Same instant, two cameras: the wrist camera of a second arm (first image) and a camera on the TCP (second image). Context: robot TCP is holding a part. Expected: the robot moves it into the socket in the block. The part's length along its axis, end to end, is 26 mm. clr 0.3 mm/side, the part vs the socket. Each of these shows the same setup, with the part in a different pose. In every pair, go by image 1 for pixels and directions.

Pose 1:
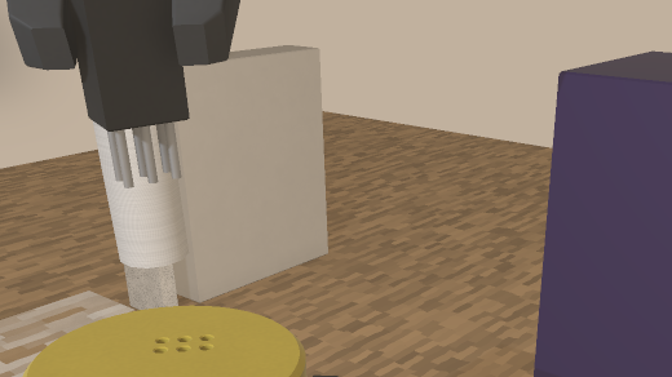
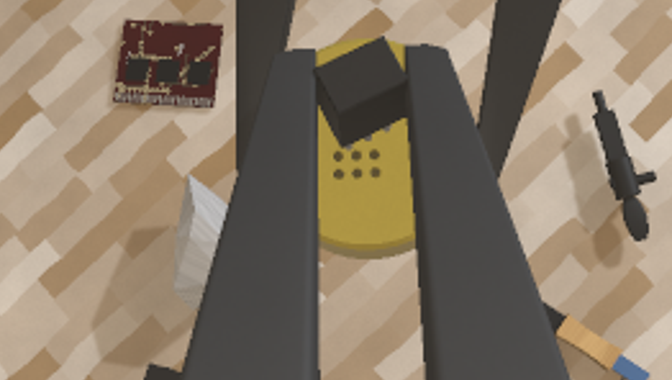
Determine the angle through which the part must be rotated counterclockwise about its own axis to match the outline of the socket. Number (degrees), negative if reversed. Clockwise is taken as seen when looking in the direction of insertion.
-24.8
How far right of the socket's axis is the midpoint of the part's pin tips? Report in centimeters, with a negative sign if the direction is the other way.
-0.22
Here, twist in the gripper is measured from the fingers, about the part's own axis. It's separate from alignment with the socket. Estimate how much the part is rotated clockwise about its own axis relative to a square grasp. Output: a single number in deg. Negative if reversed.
-24.8
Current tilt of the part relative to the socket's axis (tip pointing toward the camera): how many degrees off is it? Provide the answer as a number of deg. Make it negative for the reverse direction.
-3.4
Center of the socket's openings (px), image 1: x=184, y=343
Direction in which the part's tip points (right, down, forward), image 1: [-0.01, 0.86, 0.51]

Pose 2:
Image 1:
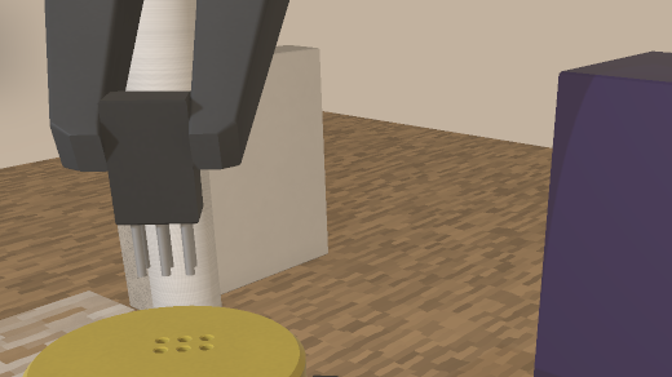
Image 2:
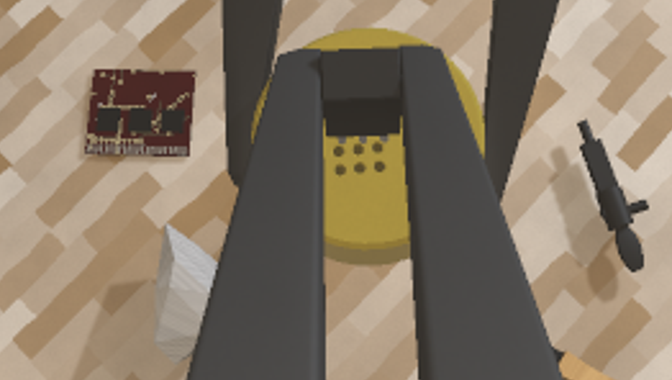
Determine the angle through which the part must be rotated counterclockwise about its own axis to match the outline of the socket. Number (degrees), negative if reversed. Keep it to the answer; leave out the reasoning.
3.0
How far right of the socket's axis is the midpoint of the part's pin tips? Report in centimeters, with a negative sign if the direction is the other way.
-0.11
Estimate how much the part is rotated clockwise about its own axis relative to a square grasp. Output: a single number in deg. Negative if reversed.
0.0
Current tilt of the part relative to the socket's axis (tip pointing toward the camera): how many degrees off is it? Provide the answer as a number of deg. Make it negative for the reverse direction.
0.0
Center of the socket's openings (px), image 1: x=184, y=343
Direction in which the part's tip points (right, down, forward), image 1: [-0.02, 0.89, 0.45]

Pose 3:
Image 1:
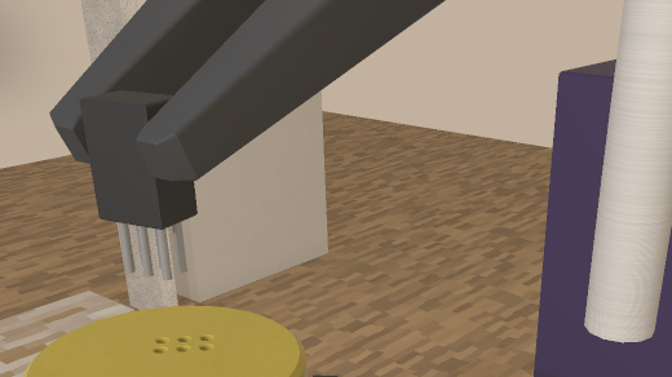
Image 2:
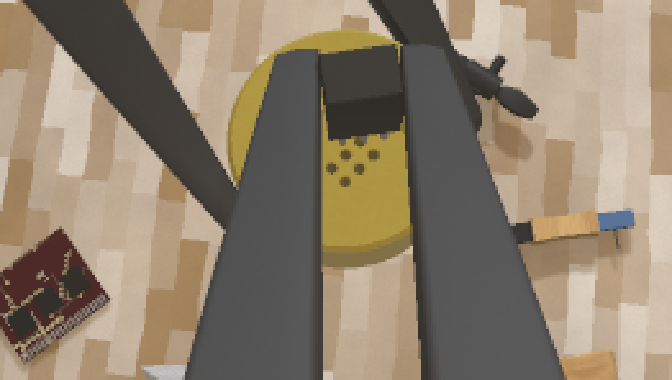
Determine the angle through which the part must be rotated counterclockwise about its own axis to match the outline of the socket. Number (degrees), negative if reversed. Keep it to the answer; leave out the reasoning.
35.3
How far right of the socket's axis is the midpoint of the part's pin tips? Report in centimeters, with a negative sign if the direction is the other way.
-0.28
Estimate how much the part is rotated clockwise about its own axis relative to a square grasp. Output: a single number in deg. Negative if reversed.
-6.7
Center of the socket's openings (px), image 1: x=184, y=343
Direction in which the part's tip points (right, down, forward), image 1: [-0.01, 0.89, 0.45]

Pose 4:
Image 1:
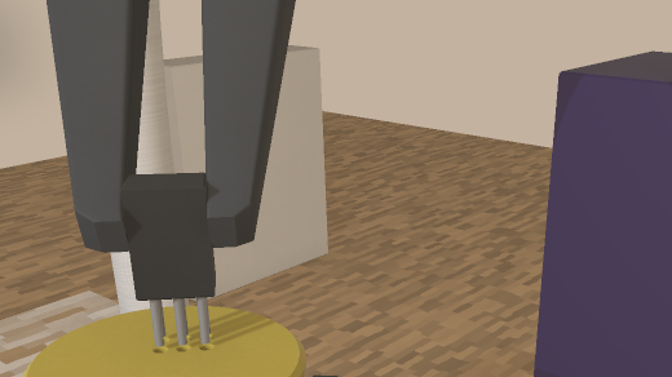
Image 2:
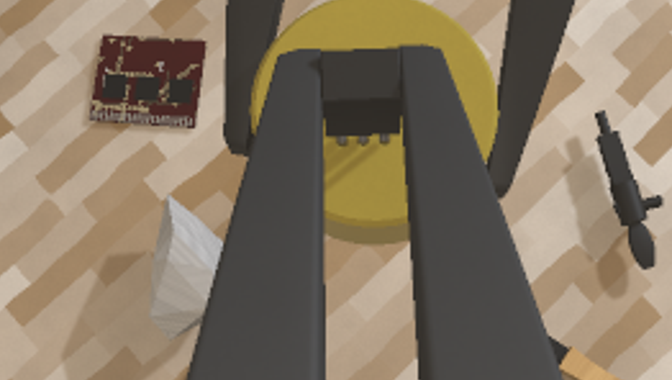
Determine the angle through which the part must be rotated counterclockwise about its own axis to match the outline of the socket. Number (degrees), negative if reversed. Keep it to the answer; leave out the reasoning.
0.0
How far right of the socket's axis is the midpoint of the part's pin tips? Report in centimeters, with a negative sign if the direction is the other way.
0.00
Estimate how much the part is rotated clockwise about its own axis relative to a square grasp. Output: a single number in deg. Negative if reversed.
0.0
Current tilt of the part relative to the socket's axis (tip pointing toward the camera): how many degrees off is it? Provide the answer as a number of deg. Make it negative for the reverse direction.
0.0
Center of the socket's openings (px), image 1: x=184, y=343
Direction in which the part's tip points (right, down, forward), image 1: [-0.02, 0.89, 0.45]

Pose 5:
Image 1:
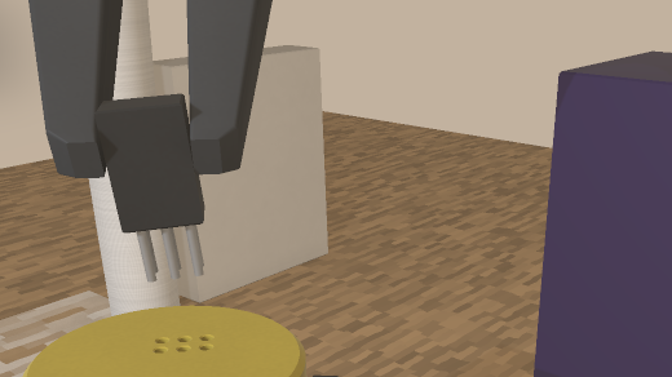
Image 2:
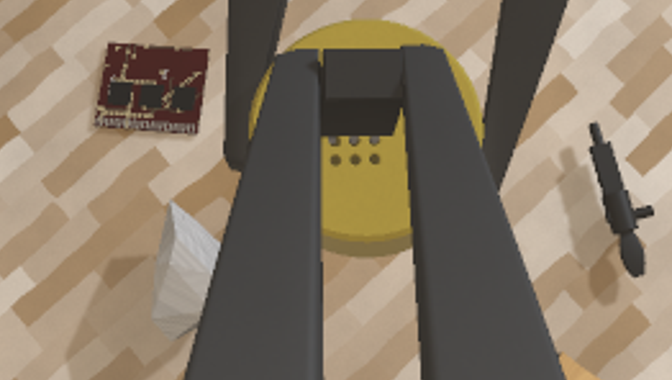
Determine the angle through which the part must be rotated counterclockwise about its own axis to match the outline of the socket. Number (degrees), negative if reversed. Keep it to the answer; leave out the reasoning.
-0.6
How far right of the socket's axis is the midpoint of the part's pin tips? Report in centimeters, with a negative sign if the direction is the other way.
0.01
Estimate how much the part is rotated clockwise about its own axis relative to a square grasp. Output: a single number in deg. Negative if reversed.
0.0
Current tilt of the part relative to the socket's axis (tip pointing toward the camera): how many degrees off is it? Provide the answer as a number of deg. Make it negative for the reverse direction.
-0.2
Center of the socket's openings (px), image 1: x=184, y=343
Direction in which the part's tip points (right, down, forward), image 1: [0.06, 0.88, 0.47]

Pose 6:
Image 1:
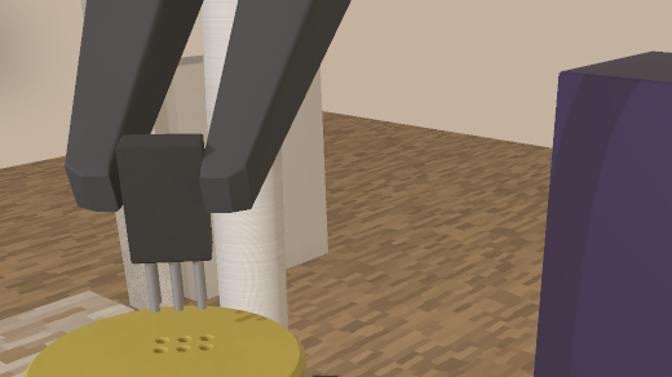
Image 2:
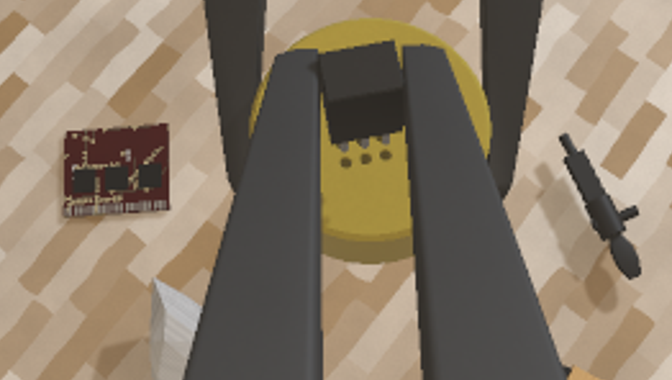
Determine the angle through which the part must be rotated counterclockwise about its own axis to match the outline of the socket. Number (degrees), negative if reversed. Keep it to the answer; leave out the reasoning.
0.0
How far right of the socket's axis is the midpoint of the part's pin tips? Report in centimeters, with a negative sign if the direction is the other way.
0.00
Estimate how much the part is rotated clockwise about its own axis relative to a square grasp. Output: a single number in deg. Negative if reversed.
-9.0
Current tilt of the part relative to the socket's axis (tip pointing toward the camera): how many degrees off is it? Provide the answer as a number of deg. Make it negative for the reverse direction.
0.2
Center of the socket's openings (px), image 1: x=184, y=343
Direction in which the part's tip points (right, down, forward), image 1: [-0.02, 0.89, 0.45]
